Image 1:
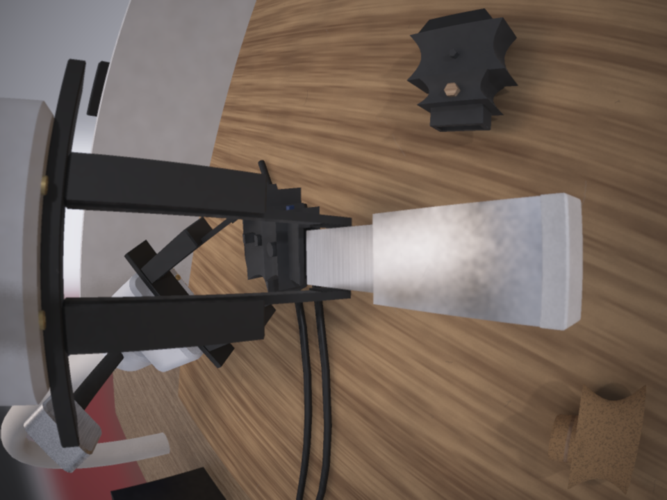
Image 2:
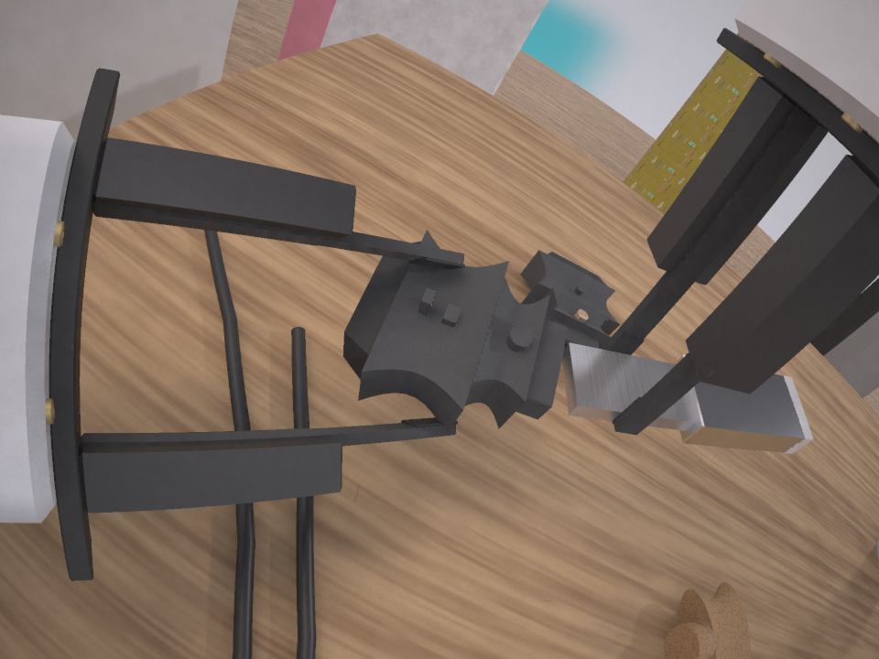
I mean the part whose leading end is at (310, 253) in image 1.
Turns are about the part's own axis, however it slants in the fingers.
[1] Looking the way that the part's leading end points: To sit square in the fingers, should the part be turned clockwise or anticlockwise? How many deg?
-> 30 deg clockwise
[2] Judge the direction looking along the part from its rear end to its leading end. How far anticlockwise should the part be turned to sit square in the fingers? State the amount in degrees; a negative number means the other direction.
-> -30
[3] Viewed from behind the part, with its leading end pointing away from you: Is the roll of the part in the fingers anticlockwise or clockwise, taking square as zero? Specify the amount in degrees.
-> 30 deg anticlockwise
